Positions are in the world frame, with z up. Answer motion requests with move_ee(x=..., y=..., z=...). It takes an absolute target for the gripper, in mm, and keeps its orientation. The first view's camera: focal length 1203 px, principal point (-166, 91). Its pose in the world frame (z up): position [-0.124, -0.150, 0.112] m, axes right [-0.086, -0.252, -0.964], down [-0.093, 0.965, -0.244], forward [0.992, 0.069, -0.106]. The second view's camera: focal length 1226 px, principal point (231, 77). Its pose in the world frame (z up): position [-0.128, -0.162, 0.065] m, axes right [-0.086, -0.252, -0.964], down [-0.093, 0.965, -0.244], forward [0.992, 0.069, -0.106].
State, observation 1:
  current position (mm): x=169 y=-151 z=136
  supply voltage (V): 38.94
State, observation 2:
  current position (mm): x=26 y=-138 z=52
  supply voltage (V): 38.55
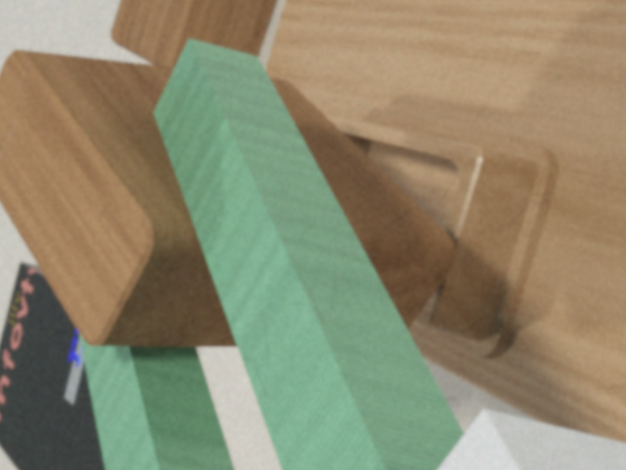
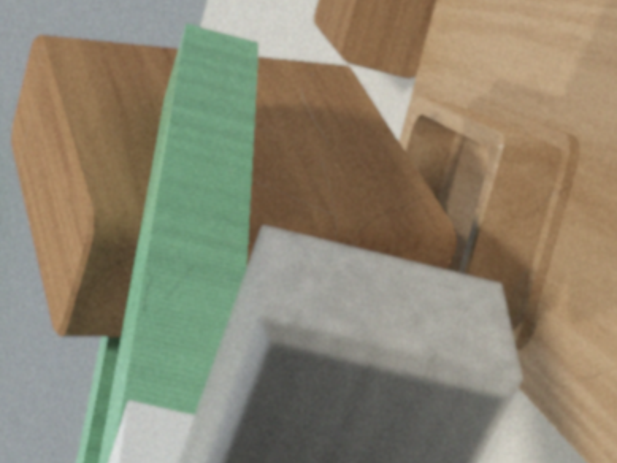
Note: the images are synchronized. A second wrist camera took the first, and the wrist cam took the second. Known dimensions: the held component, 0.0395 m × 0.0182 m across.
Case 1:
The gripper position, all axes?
x=26 y=-138 z=52
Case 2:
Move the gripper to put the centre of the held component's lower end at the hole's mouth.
move_ee(x=37, y=-138, z=41)
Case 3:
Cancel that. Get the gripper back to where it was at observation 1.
move_ee(x=169, y=-151, z=136)
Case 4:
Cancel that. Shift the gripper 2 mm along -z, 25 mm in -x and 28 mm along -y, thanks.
move_ee(x=1, y=-166, z=50)
